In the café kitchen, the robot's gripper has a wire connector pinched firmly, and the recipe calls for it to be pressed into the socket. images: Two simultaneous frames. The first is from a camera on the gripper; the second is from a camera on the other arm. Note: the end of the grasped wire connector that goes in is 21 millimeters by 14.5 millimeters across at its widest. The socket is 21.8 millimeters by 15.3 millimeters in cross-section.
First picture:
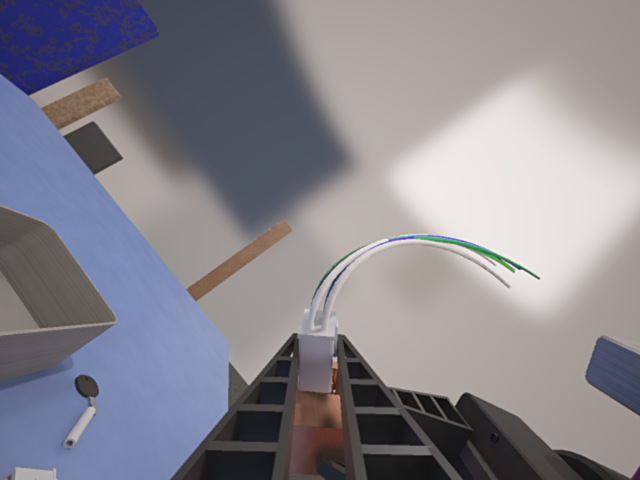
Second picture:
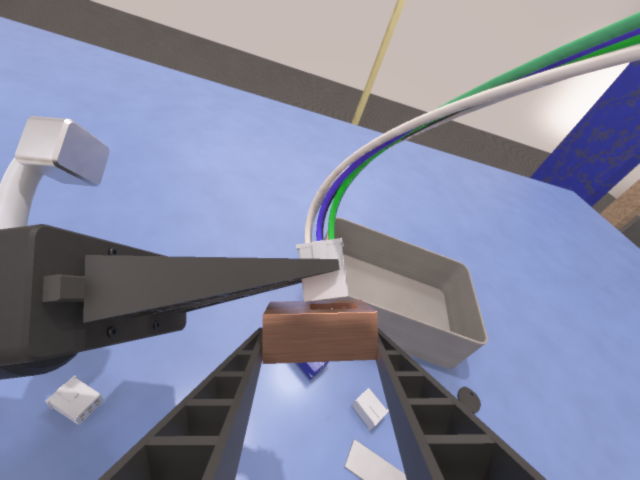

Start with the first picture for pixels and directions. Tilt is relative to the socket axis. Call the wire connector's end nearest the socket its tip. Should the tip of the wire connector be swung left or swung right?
It should be swung left.
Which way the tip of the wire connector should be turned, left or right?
It should be turned to the left.
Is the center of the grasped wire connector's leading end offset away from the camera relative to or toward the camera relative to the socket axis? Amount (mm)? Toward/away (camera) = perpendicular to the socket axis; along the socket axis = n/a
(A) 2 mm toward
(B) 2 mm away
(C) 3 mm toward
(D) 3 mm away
C
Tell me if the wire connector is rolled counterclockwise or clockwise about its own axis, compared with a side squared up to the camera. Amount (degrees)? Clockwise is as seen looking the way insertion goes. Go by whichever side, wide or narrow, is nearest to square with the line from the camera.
4.0° clockwise
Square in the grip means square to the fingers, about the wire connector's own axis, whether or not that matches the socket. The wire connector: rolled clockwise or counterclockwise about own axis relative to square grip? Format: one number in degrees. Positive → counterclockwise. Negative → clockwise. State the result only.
-4.9
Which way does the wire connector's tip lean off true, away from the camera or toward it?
Away
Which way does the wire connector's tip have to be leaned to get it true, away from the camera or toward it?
Toward
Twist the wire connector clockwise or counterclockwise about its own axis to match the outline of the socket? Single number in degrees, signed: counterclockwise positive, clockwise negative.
+10.5
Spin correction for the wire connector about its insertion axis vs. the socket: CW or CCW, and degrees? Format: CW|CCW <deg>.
CCW 10.5
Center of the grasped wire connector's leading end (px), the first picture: (316, 375)
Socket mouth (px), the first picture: (326, 379)
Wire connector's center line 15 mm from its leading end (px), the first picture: (317, 347)
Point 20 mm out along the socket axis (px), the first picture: (335, 340)
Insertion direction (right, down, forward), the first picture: [-0.19, 0.97, 0.12]
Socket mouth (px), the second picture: (332, 306)
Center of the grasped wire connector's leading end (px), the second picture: (327, 299)
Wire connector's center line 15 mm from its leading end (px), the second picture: (323, 268)
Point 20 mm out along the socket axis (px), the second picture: (331, 263)
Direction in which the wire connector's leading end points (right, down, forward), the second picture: [0.12, 0.97, -0.19]
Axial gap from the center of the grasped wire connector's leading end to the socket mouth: 2 mm
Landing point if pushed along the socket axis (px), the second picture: (327, 304)
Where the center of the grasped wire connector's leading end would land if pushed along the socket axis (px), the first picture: (315, 380)
